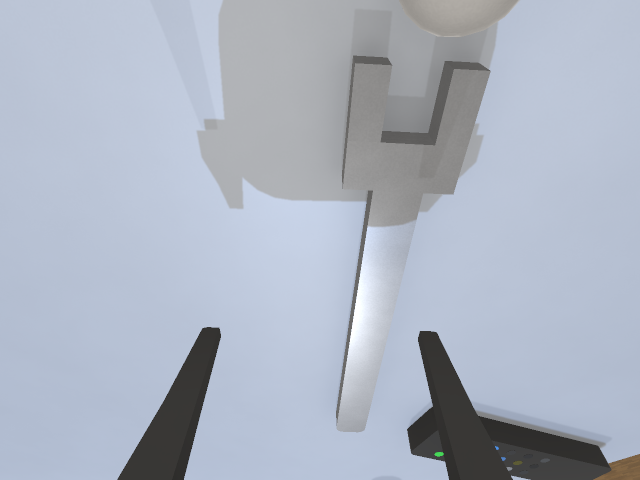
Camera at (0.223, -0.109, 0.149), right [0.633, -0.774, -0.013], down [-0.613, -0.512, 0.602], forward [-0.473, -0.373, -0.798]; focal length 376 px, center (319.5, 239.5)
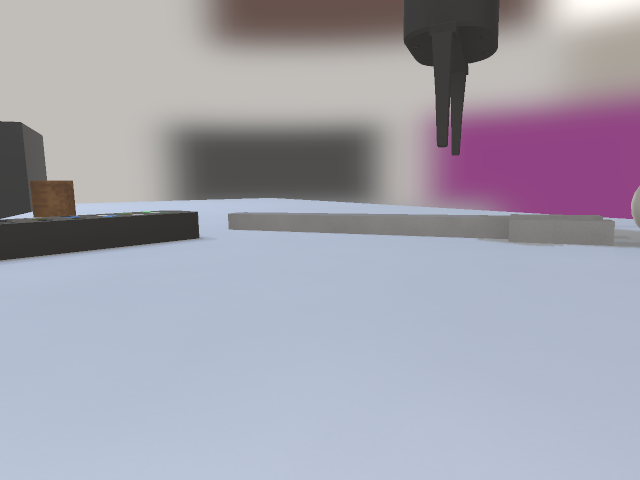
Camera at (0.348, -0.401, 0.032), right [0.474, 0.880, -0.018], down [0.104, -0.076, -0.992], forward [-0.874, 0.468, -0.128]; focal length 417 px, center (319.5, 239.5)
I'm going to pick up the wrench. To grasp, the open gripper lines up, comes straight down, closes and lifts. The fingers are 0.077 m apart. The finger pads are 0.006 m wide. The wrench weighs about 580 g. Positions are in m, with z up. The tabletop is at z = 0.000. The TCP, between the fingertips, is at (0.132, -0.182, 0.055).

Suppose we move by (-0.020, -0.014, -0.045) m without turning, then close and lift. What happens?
A finger hits the wrench on the way in.

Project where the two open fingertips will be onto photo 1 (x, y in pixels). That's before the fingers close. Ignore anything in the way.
(244, 292) and (391, 295)

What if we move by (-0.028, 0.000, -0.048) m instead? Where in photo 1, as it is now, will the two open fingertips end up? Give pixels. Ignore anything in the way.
(213, 285) and (360, 288)

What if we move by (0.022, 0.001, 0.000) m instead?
(249, 298) and (464, 302)

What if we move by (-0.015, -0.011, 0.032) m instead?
(206, 438) and (426, 442)

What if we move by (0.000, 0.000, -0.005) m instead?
(223, 321) and (416, 324)
